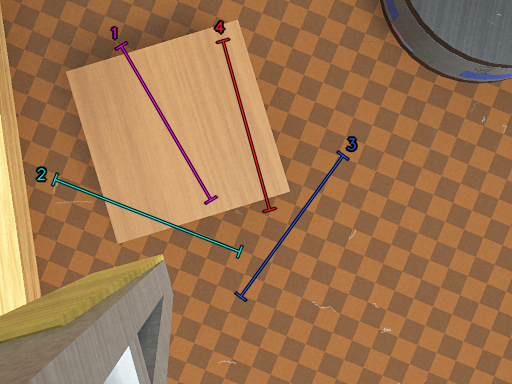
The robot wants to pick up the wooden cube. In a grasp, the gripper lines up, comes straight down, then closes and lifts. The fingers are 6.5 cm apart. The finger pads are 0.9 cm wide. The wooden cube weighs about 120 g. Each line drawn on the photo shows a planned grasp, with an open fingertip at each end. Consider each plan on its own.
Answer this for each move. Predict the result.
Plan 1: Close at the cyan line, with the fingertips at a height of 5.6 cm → It slips out as the fingers close.
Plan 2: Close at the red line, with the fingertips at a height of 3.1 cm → It's held firmly, and lifts cleanly.
